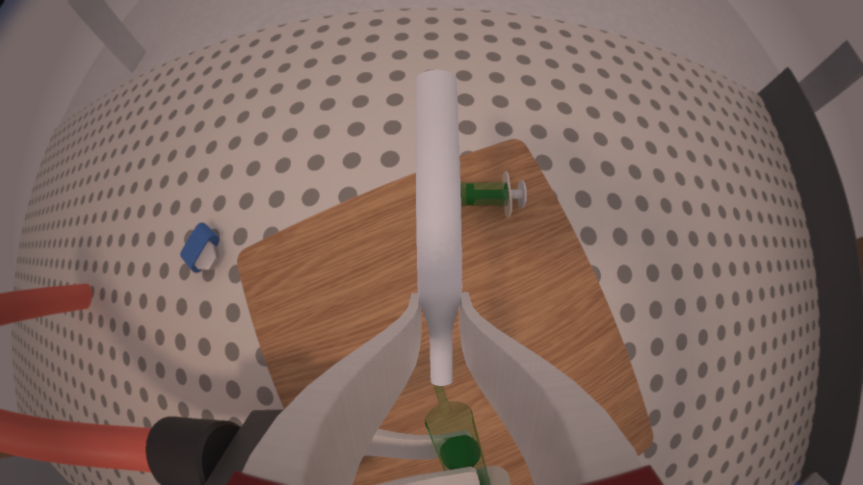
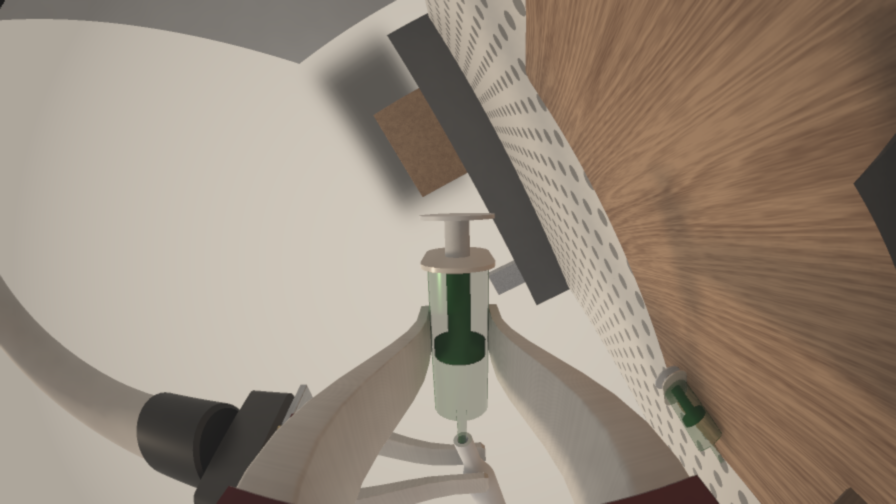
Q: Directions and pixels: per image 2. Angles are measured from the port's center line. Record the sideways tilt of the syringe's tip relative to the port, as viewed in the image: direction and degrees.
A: Left, 15°
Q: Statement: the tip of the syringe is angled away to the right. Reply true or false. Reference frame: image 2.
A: false
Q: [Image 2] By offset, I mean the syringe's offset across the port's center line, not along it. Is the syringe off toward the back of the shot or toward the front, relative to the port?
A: Toward the front
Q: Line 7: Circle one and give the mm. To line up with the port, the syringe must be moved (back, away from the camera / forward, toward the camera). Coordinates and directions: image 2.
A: Back, away from the camera, 2 mm
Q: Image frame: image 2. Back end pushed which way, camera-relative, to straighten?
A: Toward the camera.
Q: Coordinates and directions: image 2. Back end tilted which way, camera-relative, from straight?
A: Away from the camera.
